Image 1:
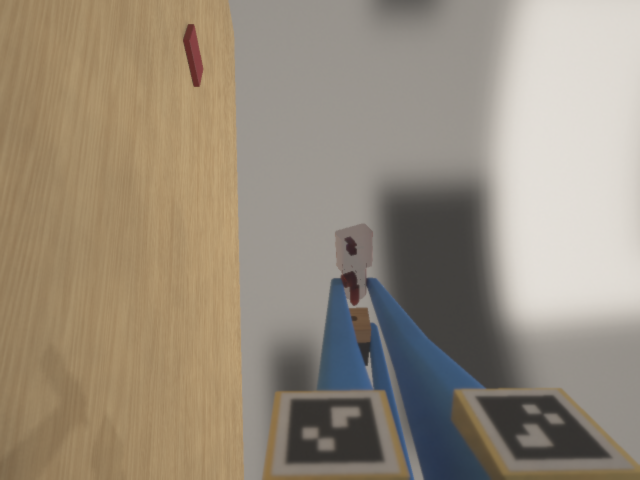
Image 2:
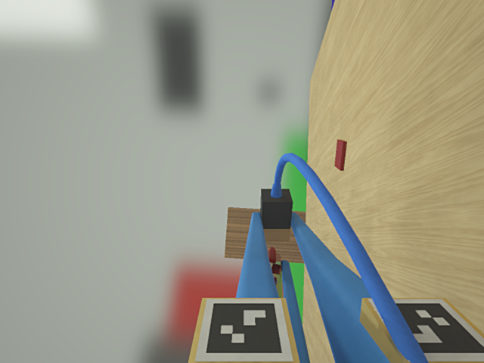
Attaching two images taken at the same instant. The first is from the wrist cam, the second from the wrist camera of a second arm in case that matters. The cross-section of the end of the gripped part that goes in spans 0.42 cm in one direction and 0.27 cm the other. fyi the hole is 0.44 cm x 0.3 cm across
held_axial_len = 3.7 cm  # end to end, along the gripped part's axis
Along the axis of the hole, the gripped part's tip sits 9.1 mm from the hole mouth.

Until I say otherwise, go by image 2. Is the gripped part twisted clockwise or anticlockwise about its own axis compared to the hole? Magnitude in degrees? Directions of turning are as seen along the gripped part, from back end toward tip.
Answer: Can't tell exactly from this view: somewhere between 10° anticlockwise and 43° anticlockwise. I'd look again from closer, or from another side.

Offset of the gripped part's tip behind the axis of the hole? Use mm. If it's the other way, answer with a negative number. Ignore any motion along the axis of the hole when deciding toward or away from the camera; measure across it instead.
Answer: -1

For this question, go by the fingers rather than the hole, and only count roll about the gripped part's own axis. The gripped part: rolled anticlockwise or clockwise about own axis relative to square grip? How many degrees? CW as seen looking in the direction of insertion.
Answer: Can't tell exactly from this view: probably between 2° clockwise and 31° anticlockwise. A closer look or another angle would help.

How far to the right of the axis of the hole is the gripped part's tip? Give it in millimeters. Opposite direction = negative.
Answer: 0

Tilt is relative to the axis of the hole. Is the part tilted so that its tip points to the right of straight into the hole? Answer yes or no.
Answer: no

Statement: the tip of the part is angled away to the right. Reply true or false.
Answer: false
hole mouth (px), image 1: (352, 318)
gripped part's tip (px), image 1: (354, 304)
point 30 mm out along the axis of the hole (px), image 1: (355, 264)
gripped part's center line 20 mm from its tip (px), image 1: (354, 267)
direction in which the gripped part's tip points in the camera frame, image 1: [0.06, 0.82, 0.57]
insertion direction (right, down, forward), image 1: [0.01, 0.83, 0.56]
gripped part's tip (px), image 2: (272, 247)
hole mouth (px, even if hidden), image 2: (274, 233)
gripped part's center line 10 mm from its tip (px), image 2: (272, 261)
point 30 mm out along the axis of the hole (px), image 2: (271, 274)
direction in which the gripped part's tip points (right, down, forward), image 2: [-0.05, -0.89, -0.46]
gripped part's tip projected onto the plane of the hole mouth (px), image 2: (273, 234)
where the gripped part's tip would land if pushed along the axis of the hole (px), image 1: (354, 319)
